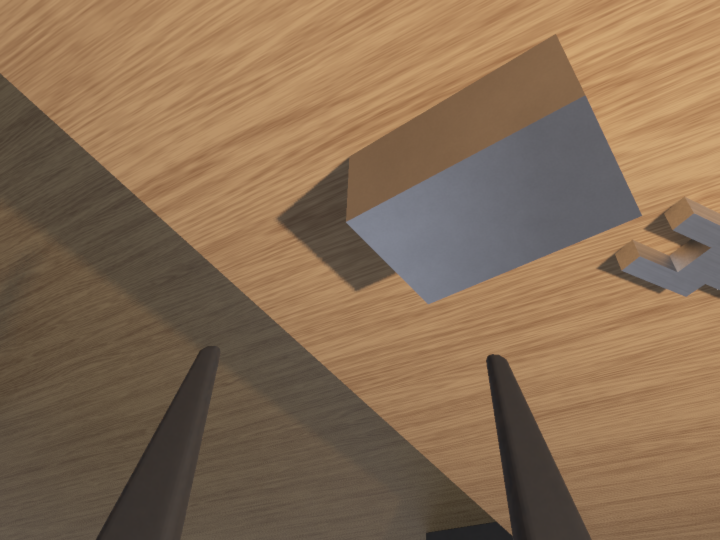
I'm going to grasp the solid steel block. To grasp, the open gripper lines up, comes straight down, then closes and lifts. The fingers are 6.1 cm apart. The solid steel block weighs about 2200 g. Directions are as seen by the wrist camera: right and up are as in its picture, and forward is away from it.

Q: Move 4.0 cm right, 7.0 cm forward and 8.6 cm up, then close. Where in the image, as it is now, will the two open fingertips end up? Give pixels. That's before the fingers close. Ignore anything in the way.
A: (383, 80) and (555, 85)

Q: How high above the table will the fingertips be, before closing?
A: 2.7 cm

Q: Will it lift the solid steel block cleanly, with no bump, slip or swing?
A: No

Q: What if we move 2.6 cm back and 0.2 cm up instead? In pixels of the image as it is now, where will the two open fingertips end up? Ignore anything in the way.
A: (184, 359) and (519, 369)

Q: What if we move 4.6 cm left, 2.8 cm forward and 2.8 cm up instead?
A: (80, 236) and (298, 243)

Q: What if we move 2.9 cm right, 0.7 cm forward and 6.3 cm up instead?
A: (349, 85) and (601, 93)

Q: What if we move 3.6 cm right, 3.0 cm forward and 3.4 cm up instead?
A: (373, 216) and (589, 222)

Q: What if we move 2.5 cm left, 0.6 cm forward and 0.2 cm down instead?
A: (120, 357) and (375, 364)

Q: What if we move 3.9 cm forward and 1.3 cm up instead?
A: (252, 287) and (457, 293)

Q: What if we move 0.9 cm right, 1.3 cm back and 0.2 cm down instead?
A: (245, 370) and (543, 379)
